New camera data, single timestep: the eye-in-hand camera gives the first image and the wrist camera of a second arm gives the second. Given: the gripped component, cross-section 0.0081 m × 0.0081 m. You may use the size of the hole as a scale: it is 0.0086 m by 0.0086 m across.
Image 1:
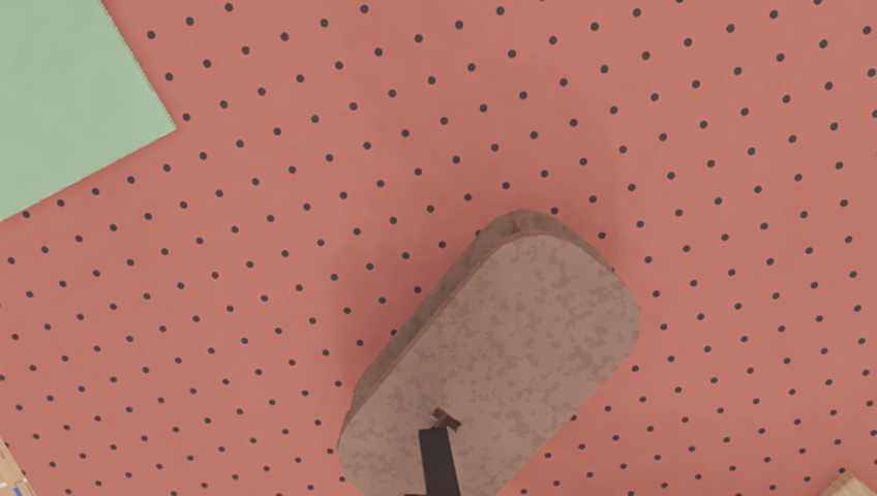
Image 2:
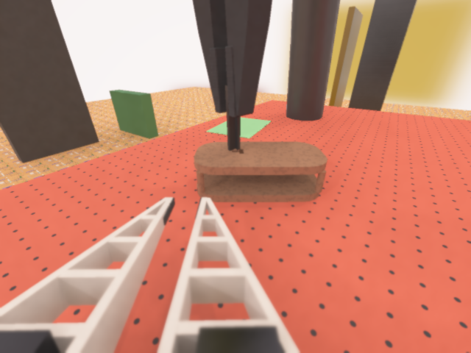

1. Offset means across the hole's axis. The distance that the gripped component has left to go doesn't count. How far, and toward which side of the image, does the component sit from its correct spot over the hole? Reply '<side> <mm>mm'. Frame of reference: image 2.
left 3.7mm
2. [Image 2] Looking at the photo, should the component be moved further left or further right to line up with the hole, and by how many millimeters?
Further right, 3.7 mm
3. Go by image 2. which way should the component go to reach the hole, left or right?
right
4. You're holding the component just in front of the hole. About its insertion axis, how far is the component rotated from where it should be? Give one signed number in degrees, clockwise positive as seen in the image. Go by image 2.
-37°
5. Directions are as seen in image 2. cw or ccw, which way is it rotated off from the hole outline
ccw
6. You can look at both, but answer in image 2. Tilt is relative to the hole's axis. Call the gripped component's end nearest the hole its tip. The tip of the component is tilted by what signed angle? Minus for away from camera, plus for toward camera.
-10°
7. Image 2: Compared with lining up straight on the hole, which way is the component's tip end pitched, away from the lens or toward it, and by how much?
Away from the lens, 10°
